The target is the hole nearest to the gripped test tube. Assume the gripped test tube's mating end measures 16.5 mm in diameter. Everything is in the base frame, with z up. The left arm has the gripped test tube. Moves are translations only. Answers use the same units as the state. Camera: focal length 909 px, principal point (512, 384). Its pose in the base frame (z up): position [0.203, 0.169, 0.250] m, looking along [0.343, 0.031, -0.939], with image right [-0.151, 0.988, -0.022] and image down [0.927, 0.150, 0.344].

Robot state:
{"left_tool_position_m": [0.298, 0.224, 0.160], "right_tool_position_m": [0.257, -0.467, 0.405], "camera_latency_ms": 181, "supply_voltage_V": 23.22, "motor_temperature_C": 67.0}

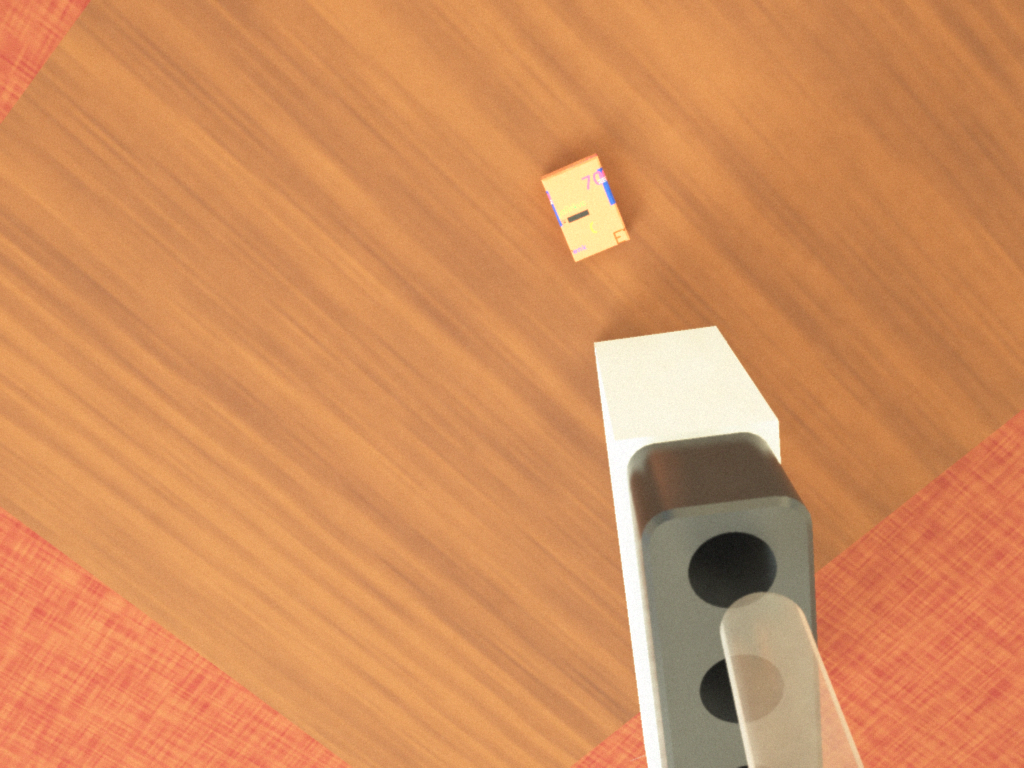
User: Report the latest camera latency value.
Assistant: 181 ms
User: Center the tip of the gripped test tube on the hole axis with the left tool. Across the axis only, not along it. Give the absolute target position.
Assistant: [0.293, 0.219, 0.160]
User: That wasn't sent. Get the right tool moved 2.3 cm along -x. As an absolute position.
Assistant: [0.234, -0.467, 0.405]
